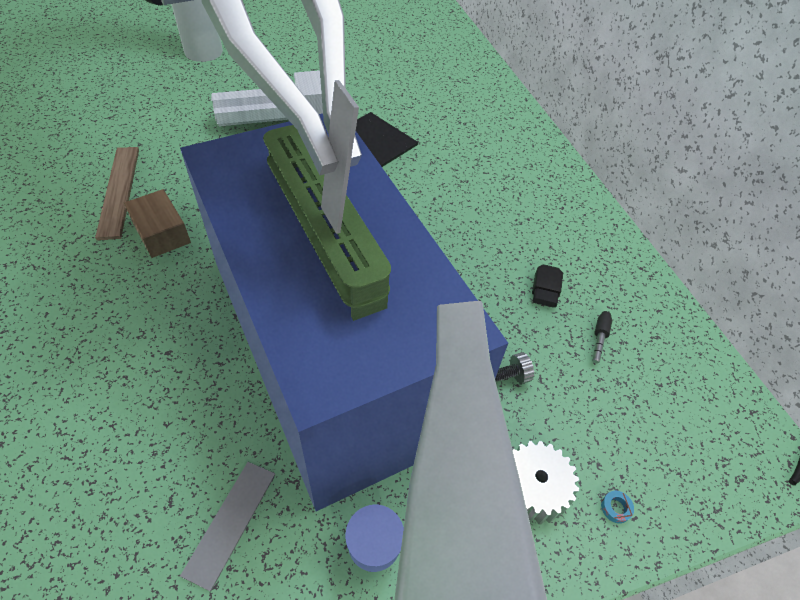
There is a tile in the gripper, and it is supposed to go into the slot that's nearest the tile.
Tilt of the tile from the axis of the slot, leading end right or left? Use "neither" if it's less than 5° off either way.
left
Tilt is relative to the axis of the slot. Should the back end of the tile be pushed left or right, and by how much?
Left, 8°
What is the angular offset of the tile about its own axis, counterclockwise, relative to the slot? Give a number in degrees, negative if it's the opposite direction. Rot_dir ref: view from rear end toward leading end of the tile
+1
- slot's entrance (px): (330, 225)
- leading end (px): (330, 220)
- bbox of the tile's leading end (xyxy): [320, 206, 340, 233]
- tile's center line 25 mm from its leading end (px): (334, 186)
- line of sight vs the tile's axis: 46°
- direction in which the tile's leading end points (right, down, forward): [-0.19, 0.61, 0.77]
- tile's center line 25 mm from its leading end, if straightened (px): (328, 186)
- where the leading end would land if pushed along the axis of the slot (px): (330, 225)
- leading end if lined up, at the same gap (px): (330, 219)
